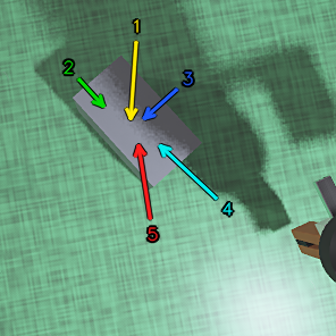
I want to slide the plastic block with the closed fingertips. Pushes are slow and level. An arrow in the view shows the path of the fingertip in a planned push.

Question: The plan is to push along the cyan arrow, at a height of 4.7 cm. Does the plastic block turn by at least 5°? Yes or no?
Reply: No
